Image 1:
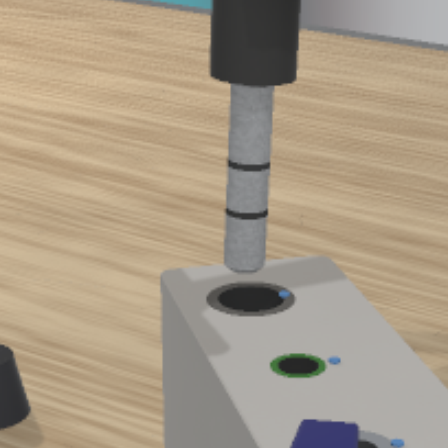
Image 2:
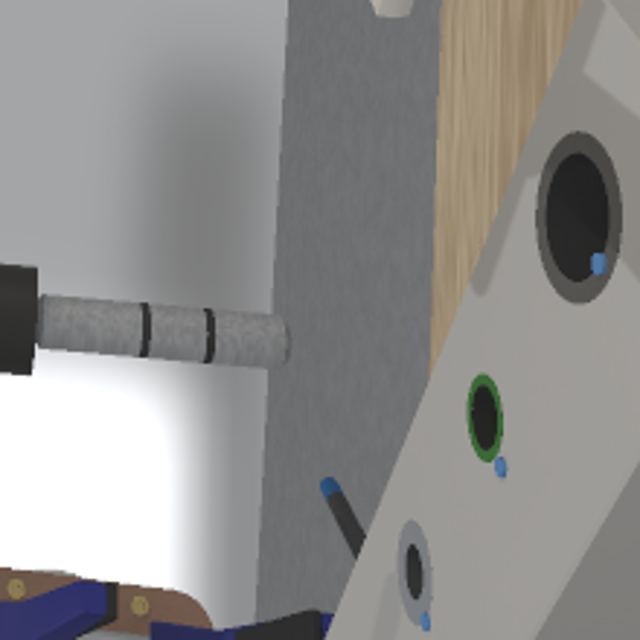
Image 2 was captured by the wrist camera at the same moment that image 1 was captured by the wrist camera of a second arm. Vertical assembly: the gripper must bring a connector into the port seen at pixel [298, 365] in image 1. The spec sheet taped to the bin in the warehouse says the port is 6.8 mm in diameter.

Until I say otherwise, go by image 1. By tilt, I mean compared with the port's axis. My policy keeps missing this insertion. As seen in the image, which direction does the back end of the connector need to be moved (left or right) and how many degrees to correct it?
Left, 2 degrees
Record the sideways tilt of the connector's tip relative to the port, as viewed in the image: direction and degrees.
Left, 2°
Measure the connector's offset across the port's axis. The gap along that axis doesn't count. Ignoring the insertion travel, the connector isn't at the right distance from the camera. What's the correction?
Move it farther from the camera.
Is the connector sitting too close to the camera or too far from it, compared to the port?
Too close
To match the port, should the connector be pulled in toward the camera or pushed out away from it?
Pushed out
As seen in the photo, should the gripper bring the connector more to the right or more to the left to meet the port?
It should bring it more to the right.
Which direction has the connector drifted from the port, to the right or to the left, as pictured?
It has drifted to the left.
